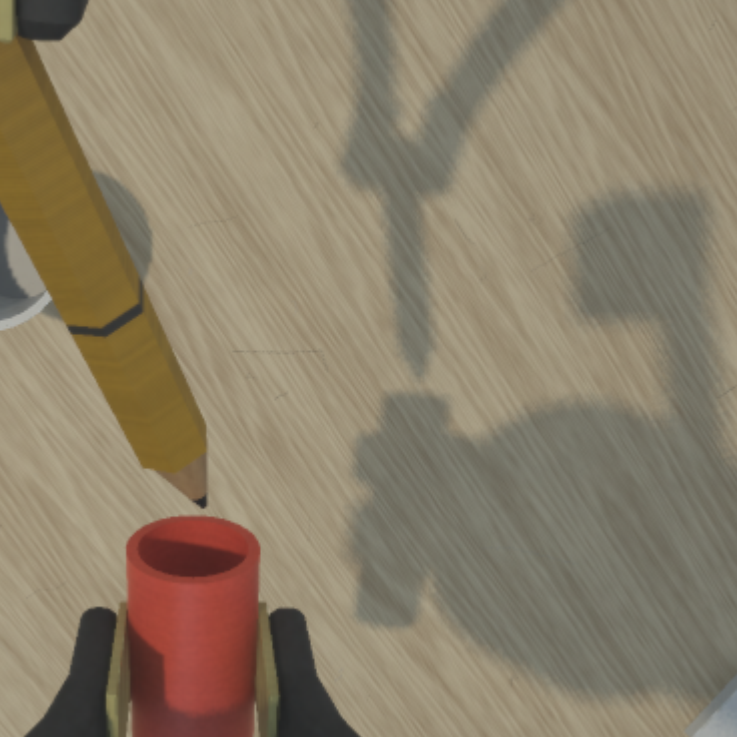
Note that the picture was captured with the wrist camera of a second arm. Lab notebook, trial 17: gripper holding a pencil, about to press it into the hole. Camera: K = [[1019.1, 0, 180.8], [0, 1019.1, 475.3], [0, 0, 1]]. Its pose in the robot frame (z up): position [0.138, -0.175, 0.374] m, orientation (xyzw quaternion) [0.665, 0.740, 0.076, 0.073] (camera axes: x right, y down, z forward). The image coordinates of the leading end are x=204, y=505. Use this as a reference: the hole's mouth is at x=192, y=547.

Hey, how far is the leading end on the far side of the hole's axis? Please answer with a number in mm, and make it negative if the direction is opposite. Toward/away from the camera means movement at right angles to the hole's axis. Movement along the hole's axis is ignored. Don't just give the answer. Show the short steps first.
Leading end at x=204, y=505, hole at x=192, y=547
Gap along the axis ≈ 4.7 mm
Pushed straight in, it lands at x=203, y=534
Its miss has a component of 13.4 px to the far side
Scale that way ≈ 3.49 px/mm
Offset = 13.4 / 3.49 = 3.8 mm
=> +3.8
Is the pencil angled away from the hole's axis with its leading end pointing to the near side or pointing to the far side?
Far side
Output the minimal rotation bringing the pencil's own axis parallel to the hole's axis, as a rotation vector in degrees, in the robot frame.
[-3, -20, -19]
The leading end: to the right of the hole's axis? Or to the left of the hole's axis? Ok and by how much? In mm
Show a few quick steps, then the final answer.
Leading end at x=204, y=505, hole at x=192, y=547
Gap along the axis ≈ 4.7 mm
Pushed straight in, it lands at x=203, y=534
Its miss has a component of 10.8 px right
Scale that way ≈ 6.94 px/mm
Offset = 10.8 / 6.94 = 1.6 mm
=> Right, 1.6 mm
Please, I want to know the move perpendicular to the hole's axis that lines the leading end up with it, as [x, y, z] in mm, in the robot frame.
[1.1, -1.5, 3.7]
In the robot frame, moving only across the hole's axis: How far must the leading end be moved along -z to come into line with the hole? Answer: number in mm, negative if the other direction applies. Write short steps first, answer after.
Move right ≈ -1.6 mm, along [-0.11, 0.99, 0.01]
Move to the far side ≈ -3.8 mm, along [-0.25, -0.02, -0.97]
z: -1.6 × 0.01 + -3.8 × -0.97 = 3.7 mm
=> -3.7
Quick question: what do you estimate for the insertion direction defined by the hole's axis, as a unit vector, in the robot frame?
[0.96, 0.11, -0.25]
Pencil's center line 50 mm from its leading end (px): x=62, y=219
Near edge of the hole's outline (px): x=192, y=577
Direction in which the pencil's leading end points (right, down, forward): [0.33, 0.65, 0.68]
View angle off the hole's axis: 60 deg
